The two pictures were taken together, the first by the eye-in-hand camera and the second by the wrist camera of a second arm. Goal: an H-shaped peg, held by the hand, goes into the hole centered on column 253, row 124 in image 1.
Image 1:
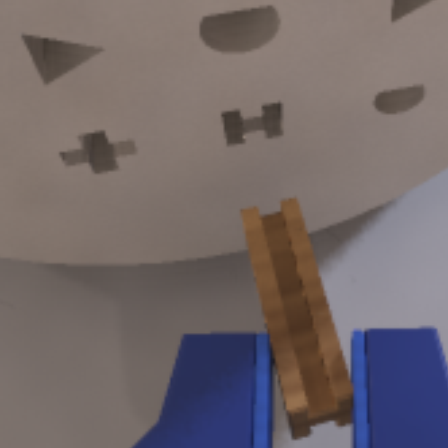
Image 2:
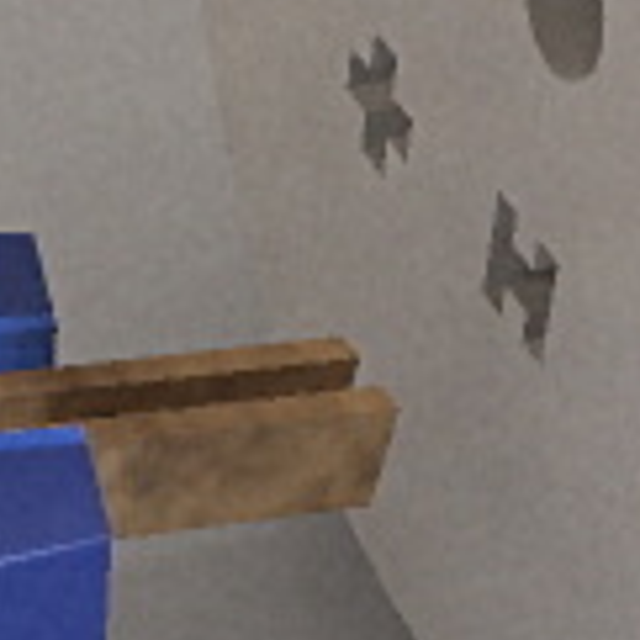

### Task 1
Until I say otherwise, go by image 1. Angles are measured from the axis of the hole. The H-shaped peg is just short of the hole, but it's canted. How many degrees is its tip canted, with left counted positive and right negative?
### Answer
+2°
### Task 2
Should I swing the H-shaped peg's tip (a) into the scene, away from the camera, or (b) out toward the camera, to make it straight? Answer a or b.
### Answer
b
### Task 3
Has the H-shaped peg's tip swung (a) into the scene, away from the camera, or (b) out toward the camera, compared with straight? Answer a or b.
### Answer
a
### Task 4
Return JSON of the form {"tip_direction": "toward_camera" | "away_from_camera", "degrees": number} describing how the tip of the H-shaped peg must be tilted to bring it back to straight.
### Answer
{"tip_direction": "toward_camera", "degrees": 9}
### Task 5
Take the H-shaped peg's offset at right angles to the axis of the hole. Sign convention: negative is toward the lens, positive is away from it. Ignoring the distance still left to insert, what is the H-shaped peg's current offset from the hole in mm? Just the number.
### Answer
9.1
